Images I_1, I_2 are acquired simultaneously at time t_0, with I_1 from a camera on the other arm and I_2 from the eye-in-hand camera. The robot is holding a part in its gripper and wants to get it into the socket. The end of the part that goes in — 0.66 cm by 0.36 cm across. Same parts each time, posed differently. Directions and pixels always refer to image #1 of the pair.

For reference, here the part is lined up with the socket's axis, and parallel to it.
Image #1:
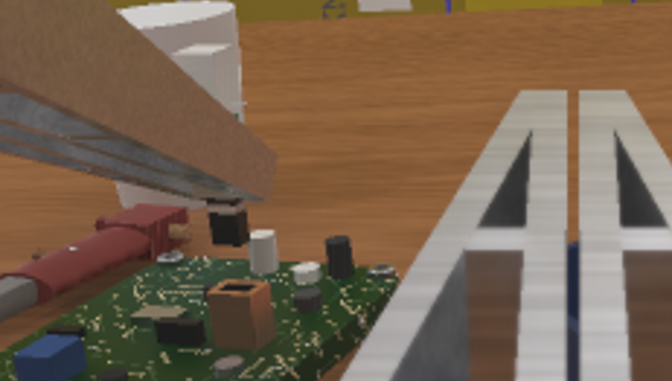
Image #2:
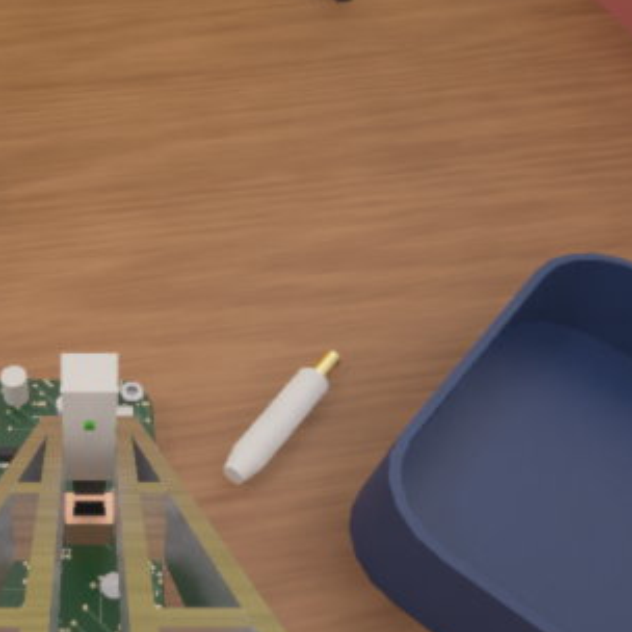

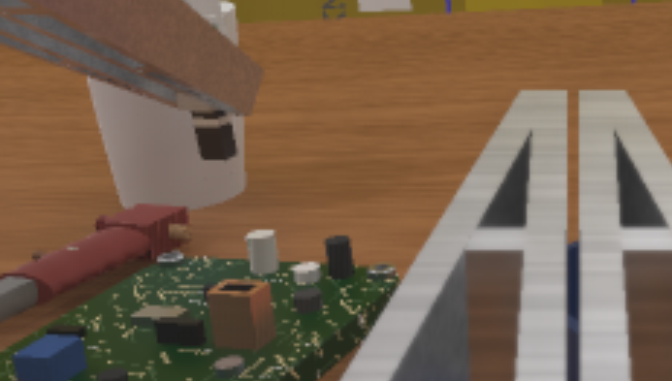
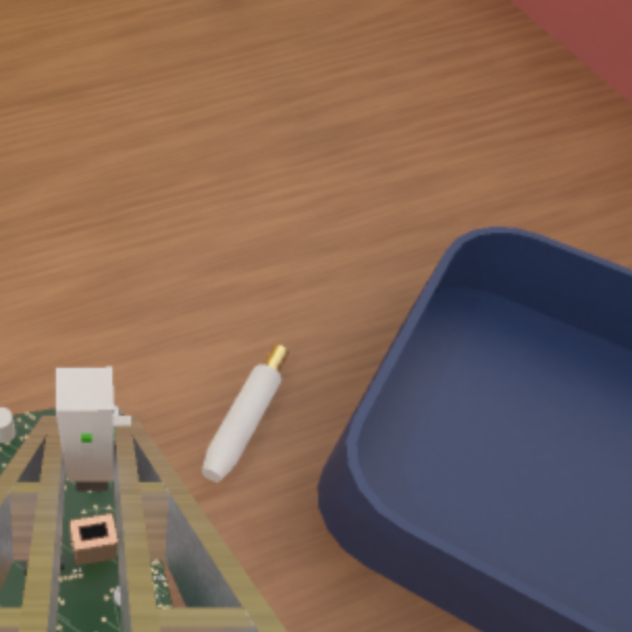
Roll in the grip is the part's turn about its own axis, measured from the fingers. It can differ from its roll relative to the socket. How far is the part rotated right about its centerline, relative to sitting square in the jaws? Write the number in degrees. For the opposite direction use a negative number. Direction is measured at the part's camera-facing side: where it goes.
0
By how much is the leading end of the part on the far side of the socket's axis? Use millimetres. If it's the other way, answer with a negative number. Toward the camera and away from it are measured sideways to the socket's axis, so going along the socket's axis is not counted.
0.1
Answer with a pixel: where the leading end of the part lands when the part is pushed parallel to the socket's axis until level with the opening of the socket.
(238, 287)
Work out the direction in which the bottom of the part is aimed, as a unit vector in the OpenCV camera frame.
[0.12, 0.95, 0.28]

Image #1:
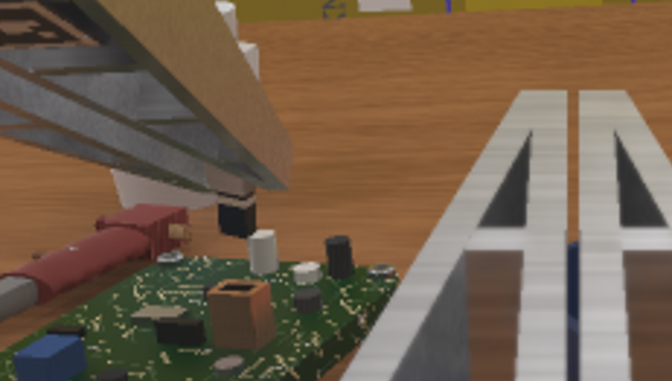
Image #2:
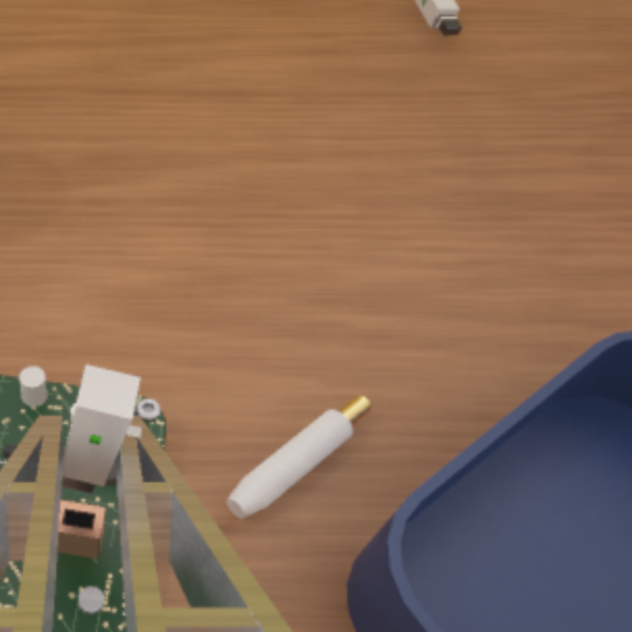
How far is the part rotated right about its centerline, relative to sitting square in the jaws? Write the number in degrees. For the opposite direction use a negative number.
-11
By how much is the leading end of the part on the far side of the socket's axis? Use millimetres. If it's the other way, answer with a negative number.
3.1
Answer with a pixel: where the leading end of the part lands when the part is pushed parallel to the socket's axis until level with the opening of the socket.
(245, 281)
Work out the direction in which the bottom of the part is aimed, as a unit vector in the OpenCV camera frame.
[-0.03, 0.93, 0.37]

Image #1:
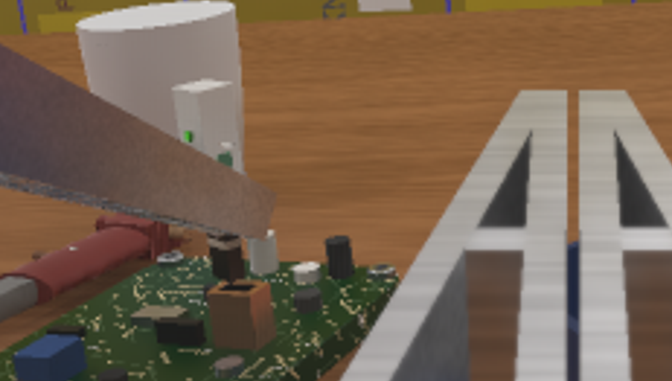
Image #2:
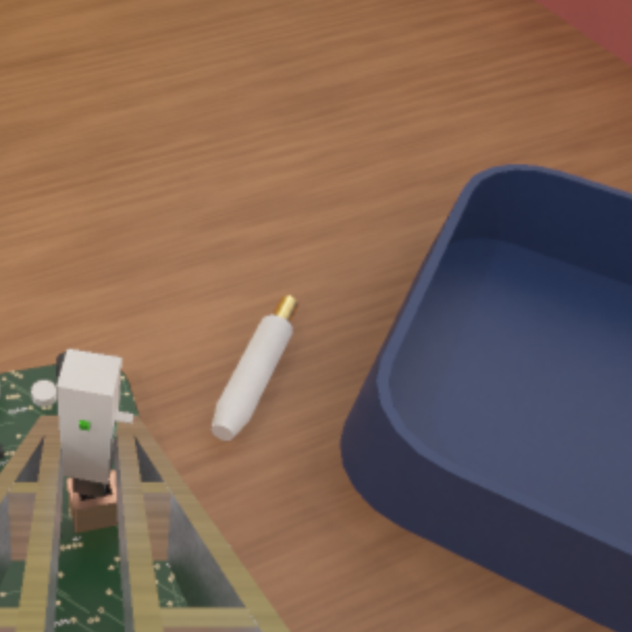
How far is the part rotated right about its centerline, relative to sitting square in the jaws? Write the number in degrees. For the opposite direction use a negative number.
-12
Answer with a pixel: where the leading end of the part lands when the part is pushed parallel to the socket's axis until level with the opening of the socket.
(231, 288)
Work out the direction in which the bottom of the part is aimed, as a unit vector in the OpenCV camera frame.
[0.08, 0.97, 0.24]
